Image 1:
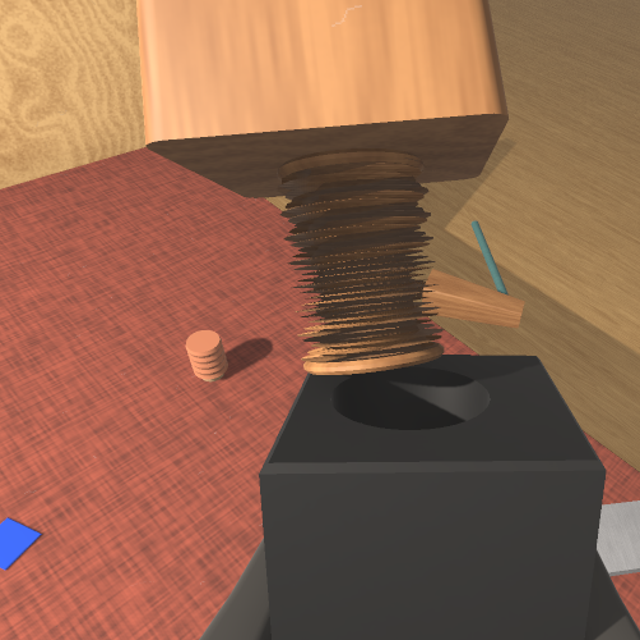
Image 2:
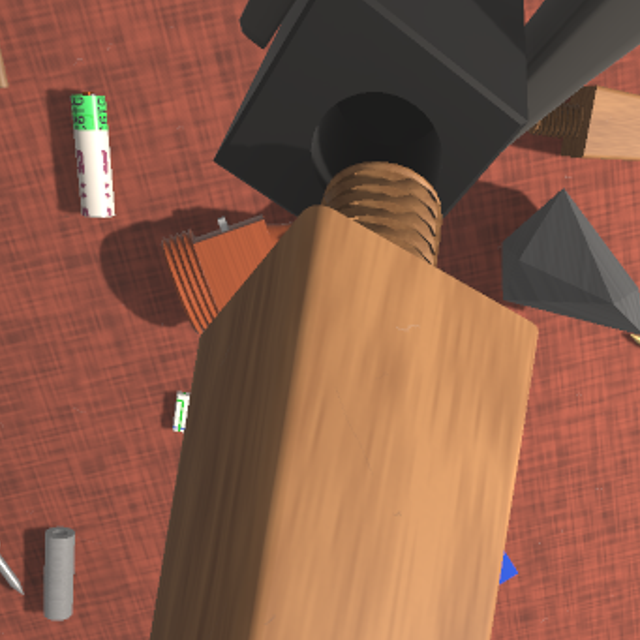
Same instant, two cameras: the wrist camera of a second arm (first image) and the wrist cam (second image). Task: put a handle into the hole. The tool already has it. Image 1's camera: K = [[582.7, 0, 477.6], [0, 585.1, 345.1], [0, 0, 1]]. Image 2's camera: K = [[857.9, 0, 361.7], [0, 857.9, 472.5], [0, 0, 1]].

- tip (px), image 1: (376, 362)
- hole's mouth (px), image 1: (411, 394)
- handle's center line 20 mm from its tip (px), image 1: (353, 178)
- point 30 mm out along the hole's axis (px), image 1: (415, 87)
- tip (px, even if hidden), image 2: (382, 207)
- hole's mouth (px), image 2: (376, 158)
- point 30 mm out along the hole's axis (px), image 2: (345, 295)
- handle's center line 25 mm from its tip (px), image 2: (357, 362)
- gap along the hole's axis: 2 mm
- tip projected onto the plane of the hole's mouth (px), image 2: (383, 198)
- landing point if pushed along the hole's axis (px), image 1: (376, 380)
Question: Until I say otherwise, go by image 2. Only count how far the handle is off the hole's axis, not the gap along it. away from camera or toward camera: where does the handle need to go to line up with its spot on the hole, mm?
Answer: toward camera, 5 mm
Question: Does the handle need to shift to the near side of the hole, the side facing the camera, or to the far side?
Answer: near
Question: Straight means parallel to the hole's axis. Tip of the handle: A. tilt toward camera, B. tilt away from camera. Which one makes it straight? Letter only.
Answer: B
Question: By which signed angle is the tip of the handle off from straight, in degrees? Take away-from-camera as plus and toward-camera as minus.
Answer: -14°
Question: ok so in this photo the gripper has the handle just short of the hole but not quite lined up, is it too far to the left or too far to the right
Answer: too far to the right
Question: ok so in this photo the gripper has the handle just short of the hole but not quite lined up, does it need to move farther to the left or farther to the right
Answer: farther to the left
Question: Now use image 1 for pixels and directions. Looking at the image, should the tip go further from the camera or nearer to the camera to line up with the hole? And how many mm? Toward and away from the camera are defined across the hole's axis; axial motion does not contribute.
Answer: 4 mm nearer
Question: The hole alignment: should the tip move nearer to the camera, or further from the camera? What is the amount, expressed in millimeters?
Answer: 4 mm nearer
